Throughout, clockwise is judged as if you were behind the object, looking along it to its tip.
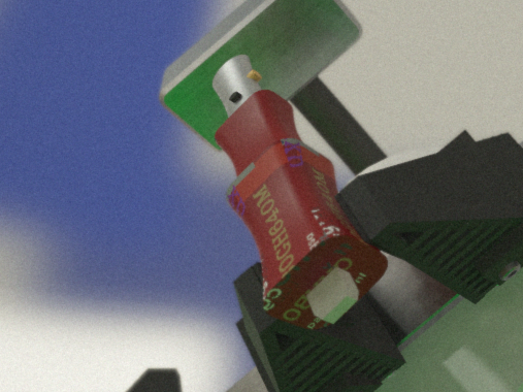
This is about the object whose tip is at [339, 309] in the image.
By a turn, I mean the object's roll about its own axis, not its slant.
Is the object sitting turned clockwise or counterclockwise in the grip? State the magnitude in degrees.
clockwise, 5 degrees
